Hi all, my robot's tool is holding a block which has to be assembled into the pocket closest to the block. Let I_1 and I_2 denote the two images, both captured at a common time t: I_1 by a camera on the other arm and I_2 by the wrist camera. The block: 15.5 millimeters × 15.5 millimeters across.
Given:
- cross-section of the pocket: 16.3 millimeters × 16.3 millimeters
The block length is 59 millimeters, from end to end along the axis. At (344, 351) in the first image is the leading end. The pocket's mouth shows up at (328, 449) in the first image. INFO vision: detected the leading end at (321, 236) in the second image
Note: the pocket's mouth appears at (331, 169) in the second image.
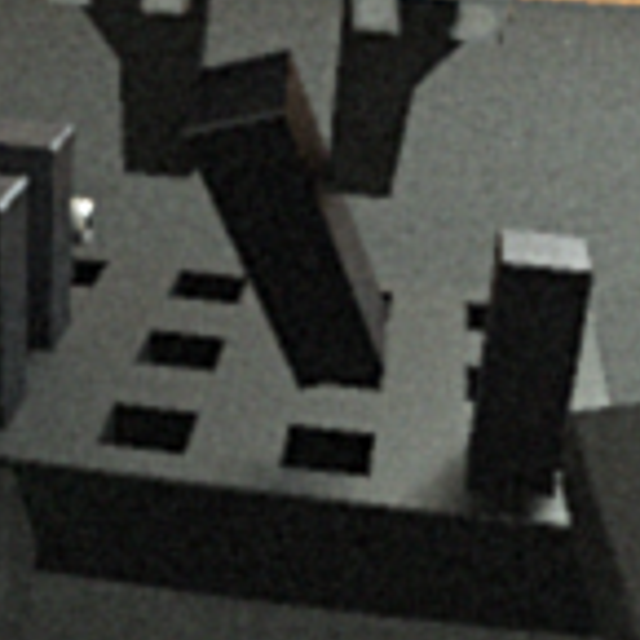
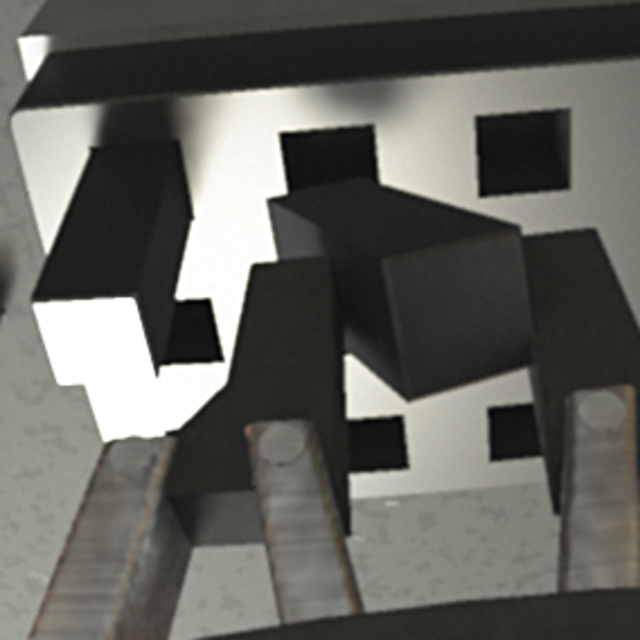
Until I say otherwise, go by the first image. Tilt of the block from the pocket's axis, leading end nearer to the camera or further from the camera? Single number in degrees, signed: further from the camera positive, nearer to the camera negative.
23
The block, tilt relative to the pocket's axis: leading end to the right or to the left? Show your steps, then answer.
Leading end at (344, 351)
50 mm back along its center line: (254, 134)
If it were straight, that would be at (371, 71)
The difference has a component of 106.8 px to the left
At about 6.46 px/mm, that's 106.8 / 6.46 = 16.5 mm
Its rear end leans asin(16.5 / 50) = 19° that way, so its leading end points to the right
Final answer: Right
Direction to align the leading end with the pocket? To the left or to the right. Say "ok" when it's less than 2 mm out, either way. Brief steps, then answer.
Leading end at (344, 351), pocket at (328, 449)
Gap along the axis ≈ 20.0 mm
Pushed straight in, it lands at (334, 450)
Its miss has a component of 6.5 px to the right
Scale that way ≈ 5.57 px/mm
Offset = 6.5 / 5.57 = 1.2 mm
Final answer: ok
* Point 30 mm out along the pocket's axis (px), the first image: (342, 297)
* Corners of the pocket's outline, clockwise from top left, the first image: (288, 422), (376, 433), (370, 478), (277, 467)
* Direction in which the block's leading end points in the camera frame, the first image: [0.28, 0.69, 0.67]
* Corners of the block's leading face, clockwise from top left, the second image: (267, 200), (357, 181), (373, 270), (285, 291)
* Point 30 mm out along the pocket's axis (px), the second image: (328, 273)
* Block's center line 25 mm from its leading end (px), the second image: (369, 262)
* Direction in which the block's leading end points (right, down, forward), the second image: [-0.36, -0.03, 0.93]
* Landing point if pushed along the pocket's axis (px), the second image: (324, 170)
